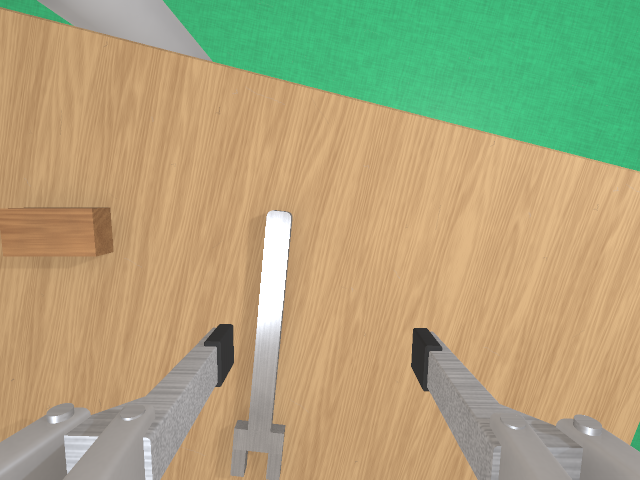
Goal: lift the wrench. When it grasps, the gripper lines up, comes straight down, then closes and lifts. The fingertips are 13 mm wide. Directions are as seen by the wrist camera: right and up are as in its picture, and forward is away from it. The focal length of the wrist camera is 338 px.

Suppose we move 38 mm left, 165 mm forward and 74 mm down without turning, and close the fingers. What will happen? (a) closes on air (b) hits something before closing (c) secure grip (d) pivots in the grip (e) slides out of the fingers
c

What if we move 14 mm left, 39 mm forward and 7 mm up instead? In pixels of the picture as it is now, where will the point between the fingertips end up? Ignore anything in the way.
(291, 306)

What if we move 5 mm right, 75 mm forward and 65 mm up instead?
(330, 195)

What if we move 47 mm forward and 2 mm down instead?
(322, 319)

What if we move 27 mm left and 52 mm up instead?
(249, 202)
